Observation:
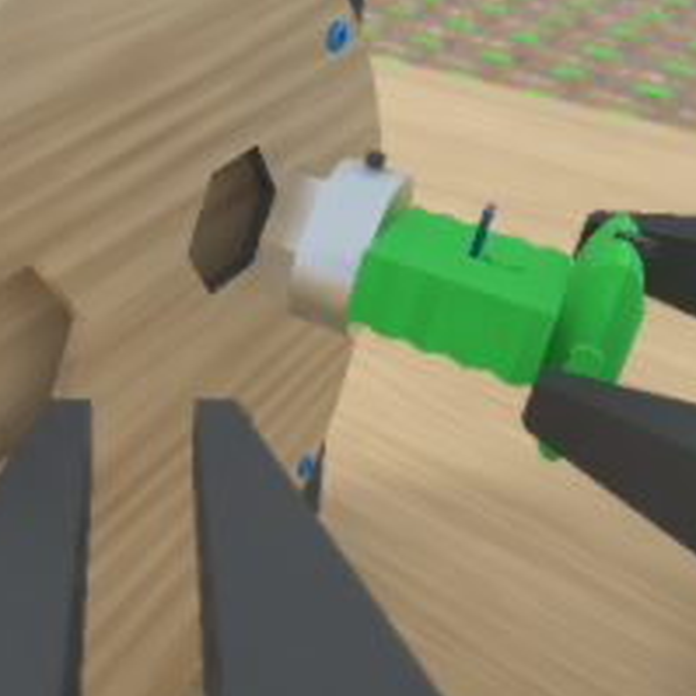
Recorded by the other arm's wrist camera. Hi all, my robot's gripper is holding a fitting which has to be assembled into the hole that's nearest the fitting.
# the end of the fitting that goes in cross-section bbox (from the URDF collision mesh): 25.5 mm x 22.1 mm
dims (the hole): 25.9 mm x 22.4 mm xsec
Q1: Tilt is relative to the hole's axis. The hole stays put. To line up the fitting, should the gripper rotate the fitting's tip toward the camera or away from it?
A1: Rotate the tip 12° away from the camera.
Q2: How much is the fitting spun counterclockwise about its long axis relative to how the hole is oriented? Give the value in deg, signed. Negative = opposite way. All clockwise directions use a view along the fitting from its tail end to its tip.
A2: -16
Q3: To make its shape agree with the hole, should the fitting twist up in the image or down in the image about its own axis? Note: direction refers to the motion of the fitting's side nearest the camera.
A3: down
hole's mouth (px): [233, 220]
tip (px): [283, 223]
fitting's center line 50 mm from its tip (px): [584, 326]
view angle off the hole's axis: 61°
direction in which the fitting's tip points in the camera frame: [-0.87, -0.31, 0.38]
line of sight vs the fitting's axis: 76°
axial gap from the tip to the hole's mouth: 7.2 mm
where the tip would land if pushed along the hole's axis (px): [248, 211]
